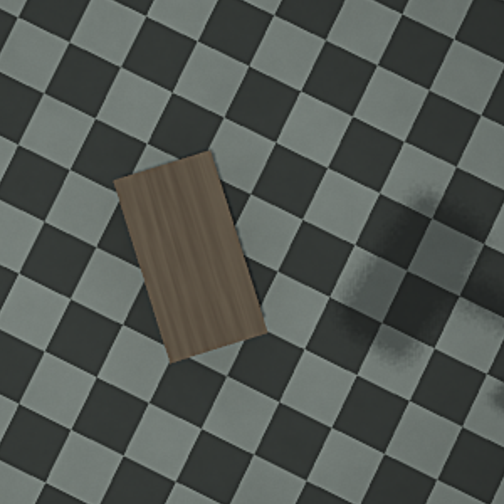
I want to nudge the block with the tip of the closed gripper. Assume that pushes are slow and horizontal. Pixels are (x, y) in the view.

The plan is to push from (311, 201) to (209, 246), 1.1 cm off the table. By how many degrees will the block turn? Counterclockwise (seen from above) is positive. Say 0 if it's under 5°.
0
